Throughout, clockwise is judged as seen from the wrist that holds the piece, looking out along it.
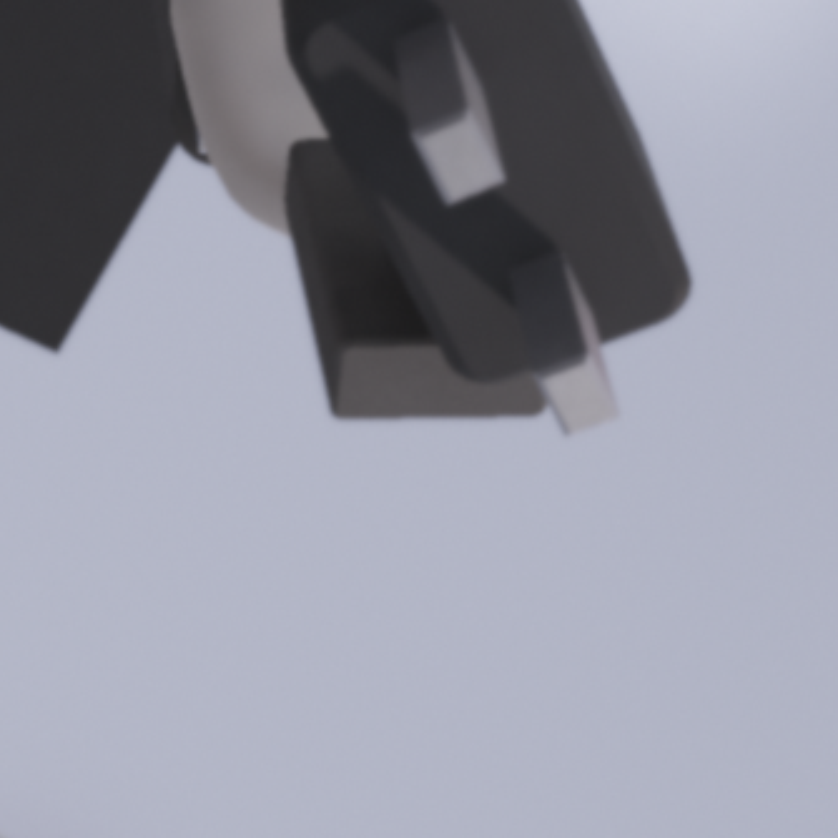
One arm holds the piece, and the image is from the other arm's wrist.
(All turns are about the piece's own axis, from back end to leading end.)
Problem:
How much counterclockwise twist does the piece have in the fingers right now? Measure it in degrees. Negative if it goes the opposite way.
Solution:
-28
